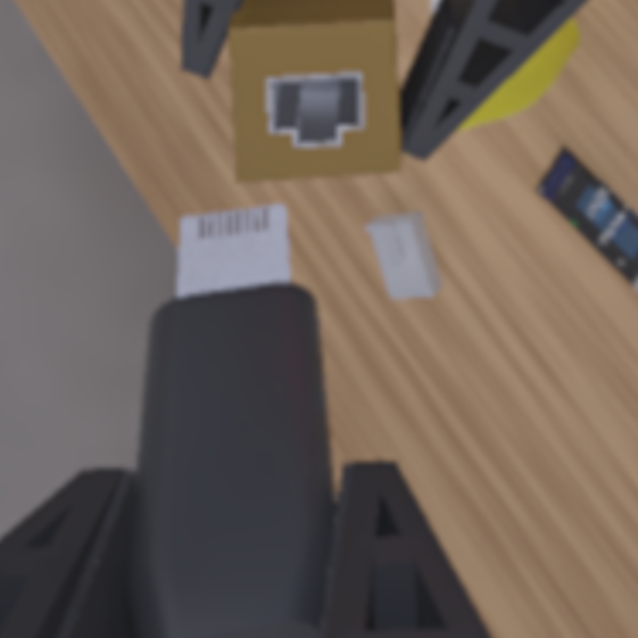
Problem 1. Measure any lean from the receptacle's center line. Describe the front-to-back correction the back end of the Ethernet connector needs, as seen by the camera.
Leaning toward the camera

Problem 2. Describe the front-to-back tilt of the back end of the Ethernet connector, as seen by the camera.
Leaning away from the camera

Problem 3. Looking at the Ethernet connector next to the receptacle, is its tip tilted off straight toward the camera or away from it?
Its tip is tilted off toward the camera.

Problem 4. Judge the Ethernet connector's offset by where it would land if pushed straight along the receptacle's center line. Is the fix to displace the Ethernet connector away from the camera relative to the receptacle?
No

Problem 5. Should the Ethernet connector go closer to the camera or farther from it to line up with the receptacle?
Closer

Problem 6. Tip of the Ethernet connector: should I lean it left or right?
Right.

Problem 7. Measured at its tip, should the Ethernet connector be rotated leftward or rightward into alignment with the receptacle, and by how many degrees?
Rightward, 7°

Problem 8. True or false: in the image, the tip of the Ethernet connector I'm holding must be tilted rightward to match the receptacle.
True

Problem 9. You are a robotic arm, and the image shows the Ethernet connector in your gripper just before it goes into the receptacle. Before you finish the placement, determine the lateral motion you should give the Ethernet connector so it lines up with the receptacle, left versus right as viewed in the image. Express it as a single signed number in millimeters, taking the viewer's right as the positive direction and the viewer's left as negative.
+7.8 mm

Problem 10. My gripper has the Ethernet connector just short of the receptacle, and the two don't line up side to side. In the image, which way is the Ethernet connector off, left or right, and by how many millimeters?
Left, 7.8 mm

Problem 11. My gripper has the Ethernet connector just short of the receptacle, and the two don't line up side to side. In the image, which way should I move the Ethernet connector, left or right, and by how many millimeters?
Right, 7.8 mm
